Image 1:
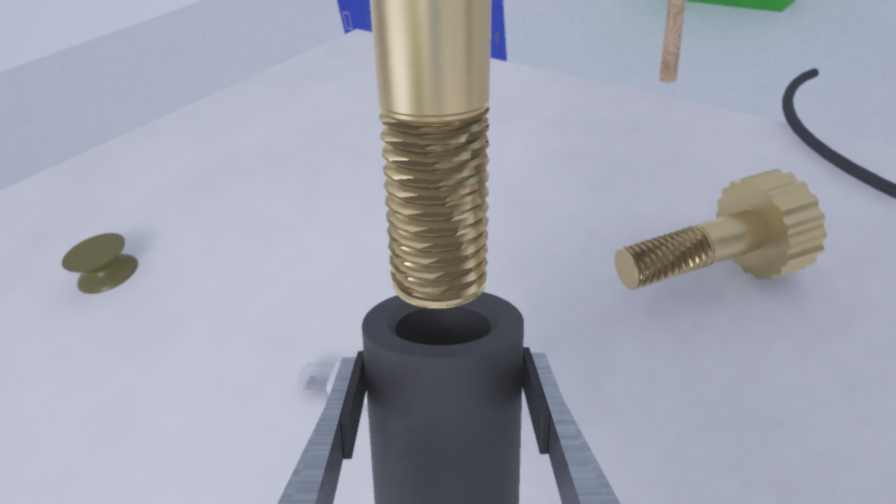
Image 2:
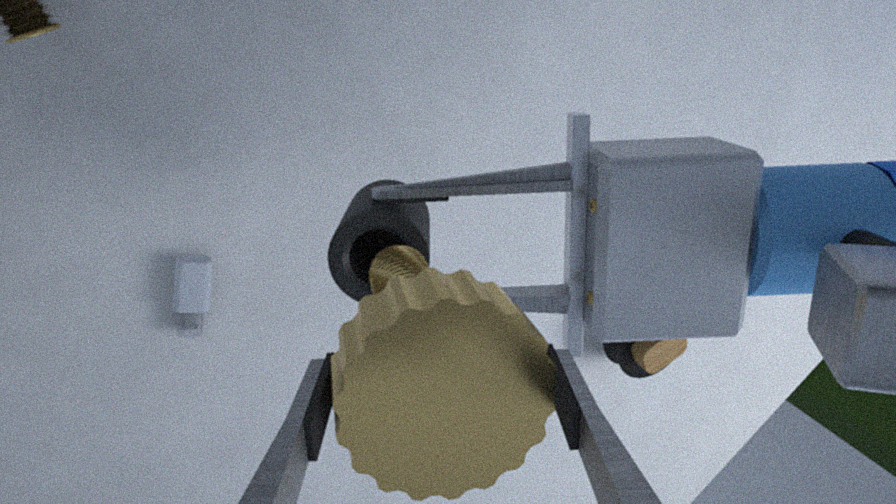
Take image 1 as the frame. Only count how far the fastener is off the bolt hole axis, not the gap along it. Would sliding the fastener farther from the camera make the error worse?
No
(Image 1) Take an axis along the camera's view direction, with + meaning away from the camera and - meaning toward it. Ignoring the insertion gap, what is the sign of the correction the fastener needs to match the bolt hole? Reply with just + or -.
+
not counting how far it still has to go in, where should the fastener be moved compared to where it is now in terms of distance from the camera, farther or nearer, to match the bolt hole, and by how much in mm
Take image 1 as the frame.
farther, 7.3 mm
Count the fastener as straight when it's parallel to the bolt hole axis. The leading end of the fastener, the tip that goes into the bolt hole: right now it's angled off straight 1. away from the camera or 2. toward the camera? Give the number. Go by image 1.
1
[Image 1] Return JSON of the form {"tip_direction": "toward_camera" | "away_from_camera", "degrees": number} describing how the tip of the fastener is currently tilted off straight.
{"tip_direction": "away_from_camera", "degrees": 10.5}
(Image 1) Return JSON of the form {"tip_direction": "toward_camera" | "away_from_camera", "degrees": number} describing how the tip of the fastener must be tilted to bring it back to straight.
{"tip_direction": "toward_camera", "degrees": 10.5}
